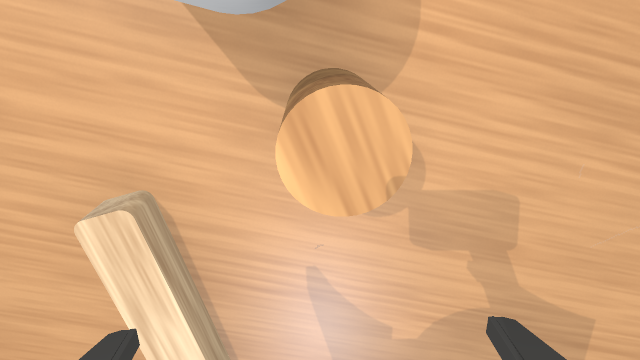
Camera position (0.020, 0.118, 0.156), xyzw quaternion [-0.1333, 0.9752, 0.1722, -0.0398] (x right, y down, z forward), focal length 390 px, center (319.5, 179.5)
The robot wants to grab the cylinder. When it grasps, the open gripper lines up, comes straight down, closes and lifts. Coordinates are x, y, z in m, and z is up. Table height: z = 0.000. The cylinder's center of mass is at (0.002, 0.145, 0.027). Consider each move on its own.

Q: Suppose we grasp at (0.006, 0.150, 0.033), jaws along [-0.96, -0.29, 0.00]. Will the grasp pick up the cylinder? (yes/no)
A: yes

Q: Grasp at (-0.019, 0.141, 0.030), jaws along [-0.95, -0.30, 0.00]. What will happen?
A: A finger hits the cylinder on the way in.

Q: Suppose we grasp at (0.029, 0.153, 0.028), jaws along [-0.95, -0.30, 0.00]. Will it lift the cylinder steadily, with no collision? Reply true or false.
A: false
